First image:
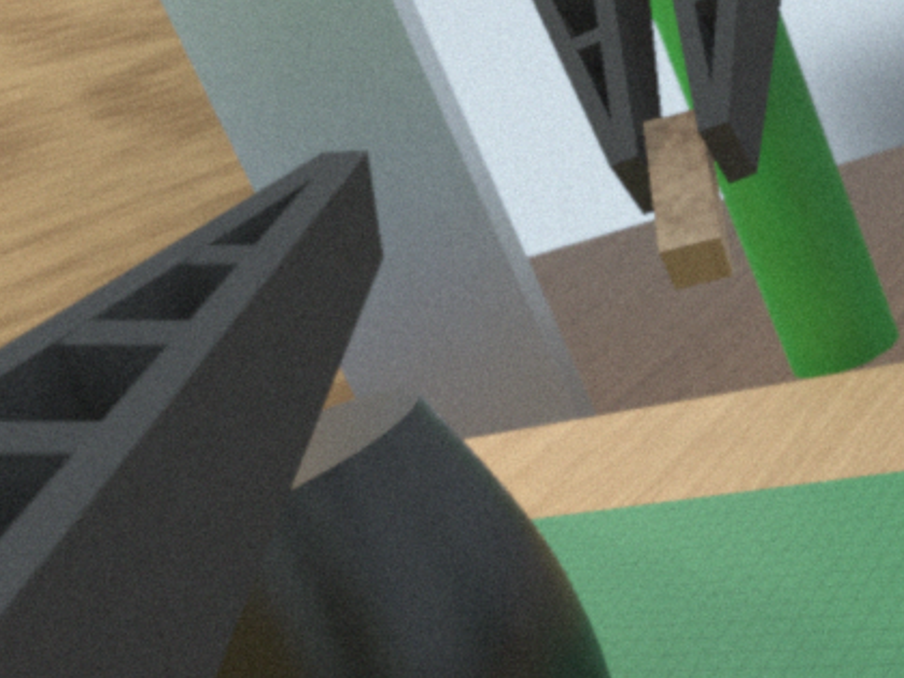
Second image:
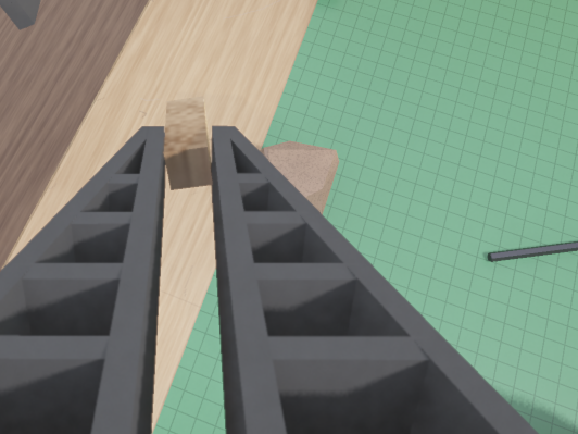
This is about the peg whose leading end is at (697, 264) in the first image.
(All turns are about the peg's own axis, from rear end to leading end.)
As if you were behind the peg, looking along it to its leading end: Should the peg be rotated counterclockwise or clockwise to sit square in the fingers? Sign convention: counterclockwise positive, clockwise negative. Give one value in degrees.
-8
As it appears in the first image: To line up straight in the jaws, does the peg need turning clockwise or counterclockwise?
counterclockwise
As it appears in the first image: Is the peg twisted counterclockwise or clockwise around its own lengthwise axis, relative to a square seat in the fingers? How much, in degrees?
clockwise, 8 degrees
